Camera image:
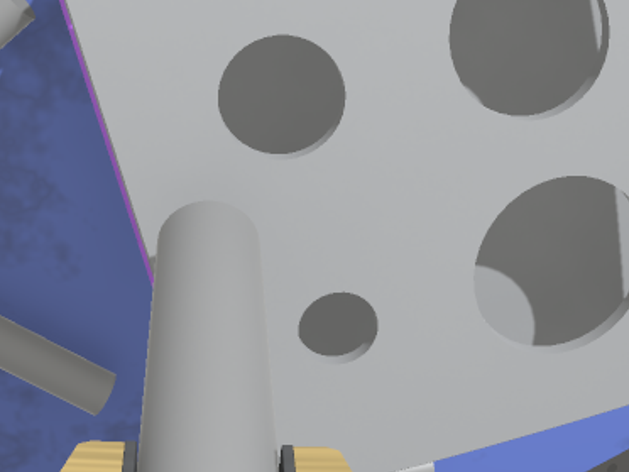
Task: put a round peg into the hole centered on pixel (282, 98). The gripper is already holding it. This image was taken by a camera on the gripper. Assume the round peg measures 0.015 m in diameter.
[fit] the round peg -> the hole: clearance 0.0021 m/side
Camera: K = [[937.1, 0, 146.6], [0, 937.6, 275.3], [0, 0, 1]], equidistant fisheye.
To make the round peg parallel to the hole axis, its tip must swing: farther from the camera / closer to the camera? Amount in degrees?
8.2° farther
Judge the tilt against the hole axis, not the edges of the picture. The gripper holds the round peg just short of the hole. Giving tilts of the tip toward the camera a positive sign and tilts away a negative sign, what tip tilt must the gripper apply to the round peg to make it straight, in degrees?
-8.2°
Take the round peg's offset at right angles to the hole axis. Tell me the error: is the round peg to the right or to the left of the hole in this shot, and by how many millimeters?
To the left, 16 millimeters
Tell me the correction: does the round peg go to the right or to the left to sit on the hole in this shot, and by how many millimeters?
To the right, 16 millimeters
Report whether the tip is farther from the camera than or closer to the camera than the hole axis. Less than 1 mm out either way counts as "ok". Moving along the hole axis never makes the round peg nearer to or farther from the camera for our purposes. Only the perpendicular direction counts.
farther
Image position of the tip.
(208, 246)
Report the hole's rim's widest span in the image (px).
128
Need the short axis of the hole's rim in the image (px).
123
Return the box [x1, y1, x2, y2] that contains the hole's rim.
[218, 35, 345, 159]
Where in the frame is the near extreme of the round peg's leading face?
(196, 202)
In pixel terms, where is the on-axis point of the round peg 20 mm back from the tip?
(208, 327)
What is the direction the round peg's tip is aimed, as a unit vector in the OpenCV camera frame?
[0.05, -0.54, 0.84]
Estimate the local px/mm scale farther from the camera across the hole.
6.5
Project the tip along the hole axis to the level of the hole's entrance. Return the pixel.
(206, 222)
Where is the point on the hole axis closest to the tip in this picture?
(289, 114)
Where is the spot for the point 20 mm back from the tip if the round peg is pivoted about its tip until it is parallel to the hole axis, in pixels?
(213, 306)
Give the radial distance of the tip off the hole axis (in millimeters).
23
